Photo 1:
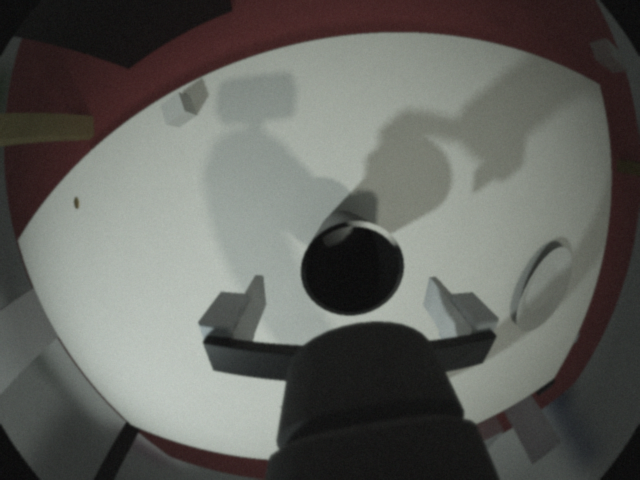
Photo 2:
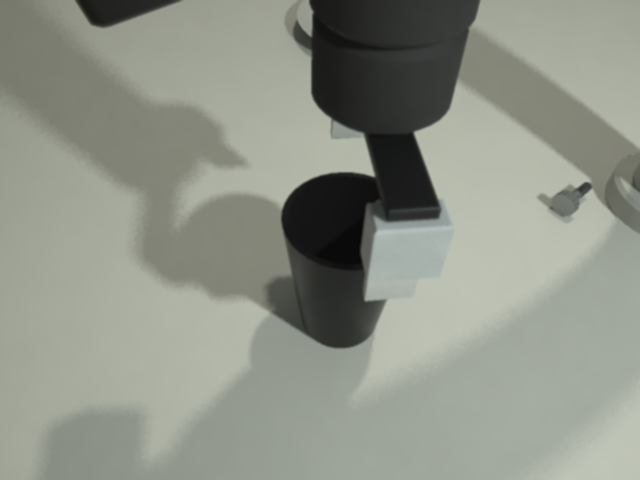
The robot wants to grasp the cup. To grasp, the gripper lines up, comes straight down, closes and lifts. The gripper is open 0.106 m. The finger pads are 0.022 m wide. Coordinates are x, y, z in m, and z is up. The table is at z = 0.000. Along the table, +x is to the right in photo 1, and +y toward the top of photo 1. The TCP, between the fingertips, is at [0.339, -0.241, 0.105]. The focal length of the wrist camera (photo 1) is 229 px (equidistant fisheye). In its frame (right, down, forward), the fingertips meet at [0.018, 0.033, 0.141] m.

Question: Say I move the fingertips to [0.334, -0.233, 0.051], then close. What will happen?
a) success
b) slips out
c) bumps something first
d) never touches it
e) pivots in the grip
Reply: a
